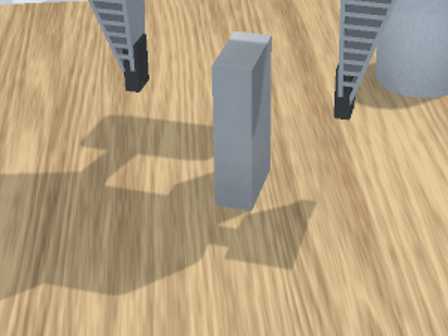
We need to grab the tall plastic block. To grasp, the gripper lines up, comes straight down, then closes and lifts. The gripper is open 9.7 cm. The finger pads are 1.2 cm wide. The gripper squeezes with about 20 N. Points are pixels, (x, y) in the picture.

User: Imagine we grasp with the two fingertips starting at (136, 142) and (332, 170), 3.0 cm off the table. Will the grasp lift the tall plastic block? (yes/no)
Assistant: yes
